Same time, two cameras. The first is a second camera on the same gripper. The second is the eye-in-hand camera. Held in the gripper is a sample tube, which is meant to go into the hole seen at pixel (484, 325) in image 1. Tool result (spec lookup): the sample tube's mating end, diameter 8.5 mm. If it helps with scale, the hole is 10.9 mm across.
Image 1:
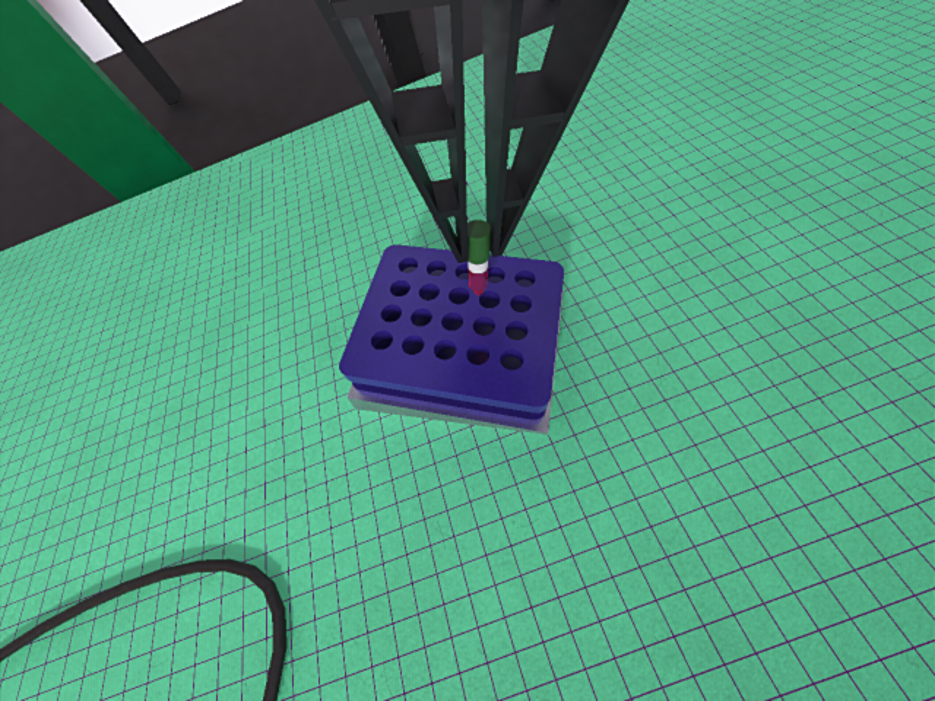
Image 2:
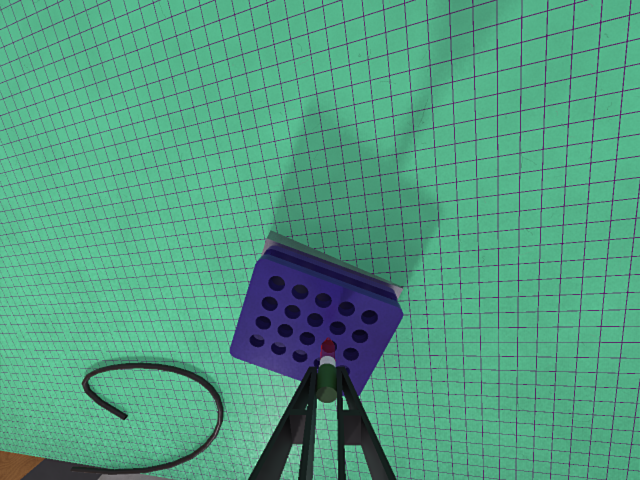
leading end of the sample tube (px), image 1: (478, 294)
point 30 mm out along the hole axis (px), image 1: (482, 287)
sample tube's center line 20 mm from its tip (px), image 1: (478, 265)
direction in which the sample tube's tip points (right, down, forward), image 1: [0.04, 0.48, 0.87]
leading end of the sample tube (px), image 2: (328, 338)
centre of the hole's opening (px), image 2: (329, 346)
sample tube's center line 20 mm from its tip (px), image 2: (327, 362)
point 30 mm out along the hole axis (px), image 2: (326, 383)
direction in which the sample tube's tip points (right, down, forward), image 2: [0.05, -0.29, 0.95]
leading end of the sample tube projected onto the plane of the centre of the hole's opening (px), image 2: (329, 330)
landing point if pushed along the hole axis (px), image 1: (479, 304)
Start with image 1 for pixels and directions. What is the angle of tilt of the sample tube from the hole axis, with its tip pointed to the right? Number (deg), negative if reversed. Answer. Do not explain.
-2
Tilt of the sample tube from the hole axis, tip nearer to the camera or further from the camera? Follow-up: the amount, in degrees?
1° nearer
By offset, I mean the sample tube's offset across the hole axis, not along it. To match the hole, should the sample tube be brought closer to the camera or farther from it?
Closer
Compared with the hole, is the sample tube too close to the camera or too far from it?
Too far
